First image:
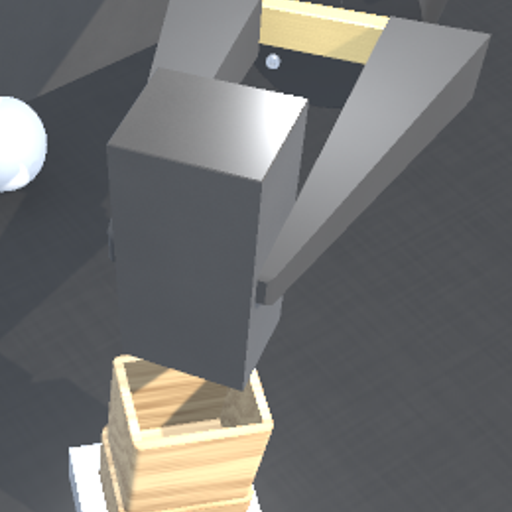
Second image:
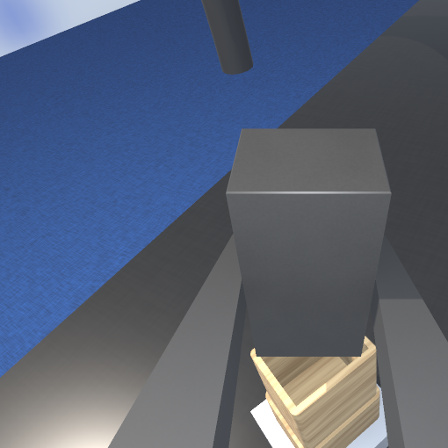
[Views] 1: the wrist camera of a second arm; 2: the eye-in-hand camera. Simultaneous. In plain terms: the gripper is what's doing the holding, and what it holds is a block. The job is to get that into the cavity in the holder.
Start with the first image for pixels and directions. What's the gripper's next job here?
Swing the block's top 7° right, pivoting on its tip. Turn it 37° counterclockwise, as seen from its top. Shift the block 1 mm right and 2 mm towards the camera. Then push it straight in.
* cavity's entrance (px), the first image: (192, 392)
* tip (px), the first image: (200, 336)
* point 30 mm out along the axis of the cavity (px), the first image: (203, 338)
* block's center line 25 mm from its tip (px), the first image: (202, 282)
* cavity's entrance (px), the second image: (312, 350)
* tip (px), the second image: (308, 322)
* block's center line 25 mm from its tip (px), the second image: (308, 285)
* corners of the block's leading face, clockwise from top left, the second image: (263, 291), (354, 291), (360, 356), (256, 356)
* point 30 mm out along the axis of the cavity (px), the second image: (304, 315)
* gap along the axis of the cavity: 28 mm
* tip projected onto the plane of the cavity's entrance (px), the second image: (315, 354)
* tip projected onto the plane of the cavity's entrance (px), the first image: (190, 386)
